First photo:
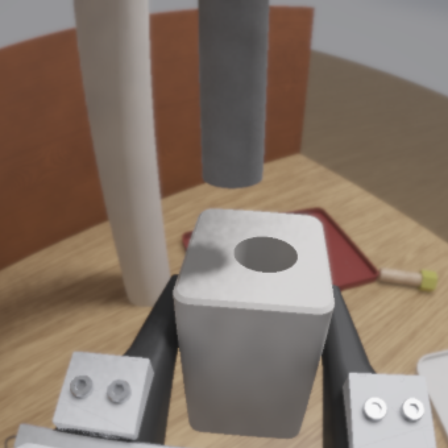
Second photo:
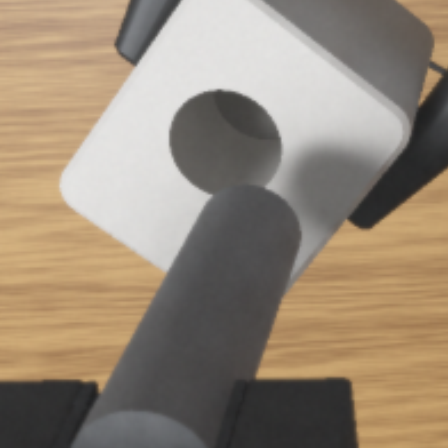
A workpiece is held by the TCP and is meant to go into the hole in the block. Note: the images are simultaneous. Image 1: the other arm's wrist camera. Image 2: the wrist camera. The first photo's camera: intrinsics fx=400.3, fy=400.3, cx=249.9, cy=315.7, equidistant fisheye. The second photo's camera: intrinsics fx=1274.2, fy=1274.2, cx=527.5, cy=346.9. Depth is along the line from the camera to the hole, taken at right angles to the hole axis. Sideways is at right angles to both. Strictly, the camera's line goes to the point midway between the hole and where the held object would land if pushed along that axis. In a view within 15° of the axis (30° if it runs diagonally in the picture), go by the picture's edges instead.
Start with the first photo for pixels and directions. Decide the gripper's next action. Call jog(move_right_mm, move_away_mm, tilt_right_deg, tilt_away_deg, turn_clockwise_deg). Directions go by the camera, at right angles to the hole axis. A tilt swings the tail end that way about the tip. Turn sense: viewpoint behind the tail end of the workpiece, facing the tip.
jog(8.6, -0.1, 2, 0, 0)
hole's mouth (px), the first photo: (265, 253)
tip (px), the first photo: (232, 176)
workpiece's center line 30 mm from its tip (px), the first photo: (233, 39)
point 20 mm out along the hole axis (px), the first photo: (272, 178)
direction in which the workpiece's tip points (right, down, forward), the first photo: [-0.02, 0.73, 0.68]
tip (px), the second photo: (249, 232)
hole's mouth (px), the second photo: (225, 145)
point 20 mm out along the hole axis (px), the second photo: (192, 193)
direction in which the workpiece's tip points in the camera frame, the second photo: [-0.03, -0.46, 0.89]
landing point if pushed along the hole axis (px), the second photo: (276, 181)
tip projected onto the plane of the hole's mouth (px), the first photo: (230, 251)
